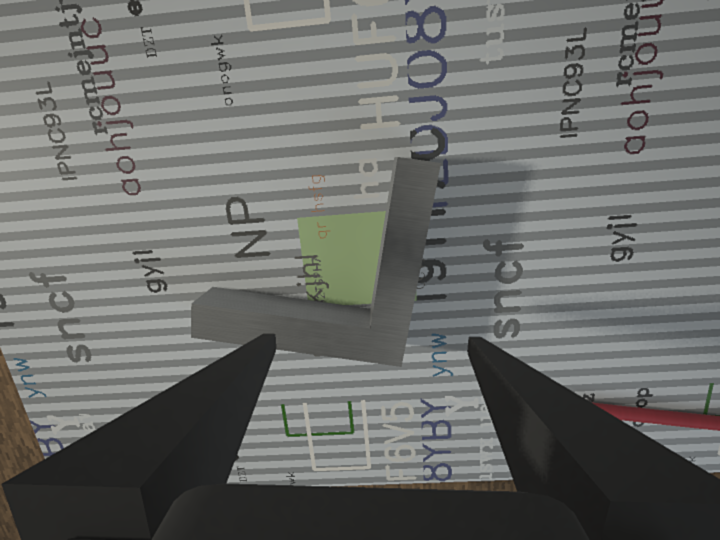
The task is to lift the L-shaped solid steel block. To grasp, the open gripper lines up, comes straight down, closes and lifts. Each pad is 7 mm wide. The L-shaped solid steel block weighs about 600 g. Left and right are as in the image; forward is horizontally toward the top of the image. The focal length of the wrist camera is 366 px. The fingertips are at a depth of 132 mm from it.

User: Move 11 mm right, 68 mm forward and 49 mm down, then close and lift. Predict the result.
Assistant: A finger catches its edge, and pushes it aside.
